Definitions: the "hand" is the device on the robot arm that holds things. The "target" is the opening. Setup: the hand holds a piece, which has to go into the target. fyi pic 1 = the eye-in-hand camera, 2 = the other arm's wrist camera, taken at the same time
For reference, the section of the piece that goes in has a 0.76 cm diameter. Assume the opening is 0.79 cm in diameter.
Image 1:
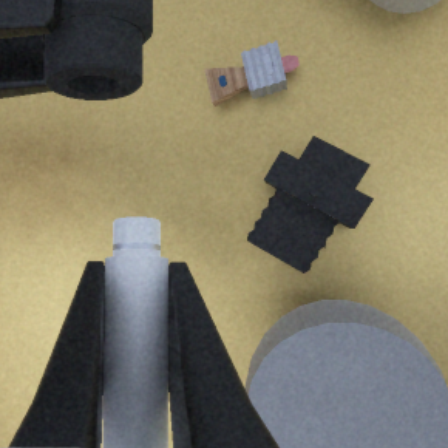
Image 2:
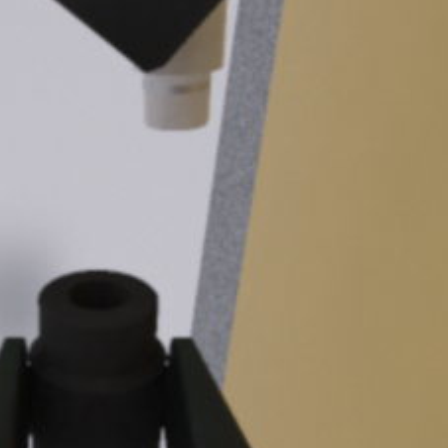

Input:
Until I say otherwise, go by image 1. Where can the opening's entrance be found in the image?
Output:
(93, 85)

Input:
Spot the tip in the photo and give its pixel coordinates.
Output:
(136, 220)

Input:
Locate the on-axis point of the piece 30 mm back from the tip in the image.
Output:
(135, 410)

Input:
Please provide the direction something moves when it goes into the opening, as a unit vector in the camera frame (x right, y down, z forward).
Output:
[0.01, -1.00, 0.06]

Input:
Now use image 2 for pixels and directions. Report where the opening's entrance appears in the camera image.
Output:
(98, 294)

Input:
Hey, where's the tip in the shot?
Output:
(175, 122)

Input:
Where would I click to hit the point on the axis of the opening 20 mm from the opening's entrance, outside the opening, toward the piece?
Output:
(101, 132)

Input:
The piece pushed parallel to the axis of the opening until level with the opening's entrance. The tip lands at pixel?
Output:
(164, 278)

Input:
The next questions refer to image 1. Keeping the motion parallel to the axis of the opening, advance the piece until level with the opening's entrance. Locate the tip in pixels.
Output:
(137, 100)

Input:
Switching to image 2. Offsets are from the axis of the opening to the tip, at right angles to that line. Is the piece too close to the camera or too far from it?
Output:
Too far

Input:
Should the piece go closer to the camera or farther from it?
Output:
Closer

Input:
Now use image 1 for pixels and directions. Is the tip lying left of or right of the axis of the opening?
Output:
Right
